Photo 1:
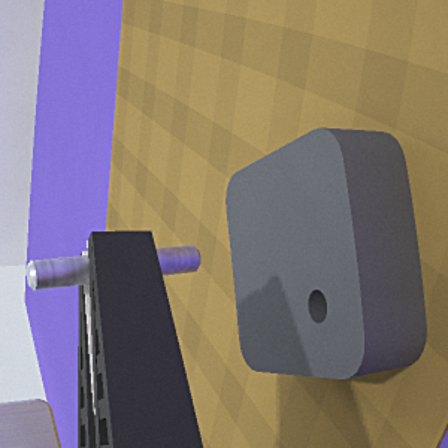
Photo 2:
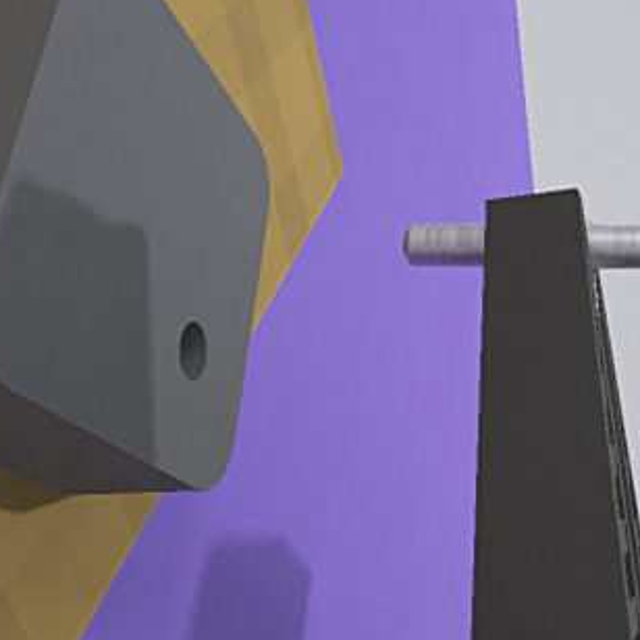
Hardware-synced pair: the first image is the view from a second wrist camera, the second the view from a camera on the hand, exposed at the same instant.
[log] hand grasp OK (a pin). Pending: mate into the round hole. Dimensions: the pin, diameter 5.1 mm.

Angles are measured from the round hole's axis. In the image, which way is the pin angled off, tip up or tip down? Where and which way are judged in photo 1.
Tip up
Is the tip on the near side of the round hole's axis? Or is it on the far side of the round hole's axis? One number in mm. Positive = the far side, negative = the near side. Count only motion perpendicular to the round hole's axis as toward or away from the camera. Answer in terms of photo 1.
+2.0
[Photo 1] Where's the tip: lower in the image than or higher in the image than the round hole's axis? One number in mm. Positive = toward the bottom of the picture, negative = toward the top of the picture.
-11.3
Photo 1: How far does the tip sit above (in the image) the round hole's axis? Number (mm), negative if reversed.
+11.3
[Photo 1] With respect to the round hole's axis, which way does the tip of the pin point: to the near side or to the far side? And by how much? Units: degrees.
4° to the far side
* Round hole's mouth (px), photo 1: [317, 306]
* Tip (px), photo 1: [196, 258]
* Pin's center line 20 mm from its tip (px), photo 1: [95, 268]
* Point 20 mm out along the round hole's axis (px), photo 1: [229, 316]
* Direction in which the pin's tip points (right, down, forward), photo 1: [0.94, -0.09, 0.33]
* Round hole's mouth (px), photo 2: [193, 351]
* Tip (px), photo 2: [406, 244]
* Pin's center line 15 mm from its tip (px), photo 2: [534, 246]
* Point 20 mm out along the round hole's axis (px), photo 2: [361, 342]
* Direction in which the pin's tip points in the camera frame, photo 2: [-1.00, -0.01, 0.08]
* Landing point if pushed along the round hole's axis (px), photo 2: [203, 257]
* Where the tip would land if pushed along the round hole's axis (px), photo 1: [307, 251]
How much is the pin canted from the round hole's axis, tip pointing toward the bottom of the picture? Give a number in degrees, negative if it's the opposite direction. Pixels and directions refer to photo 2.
-4
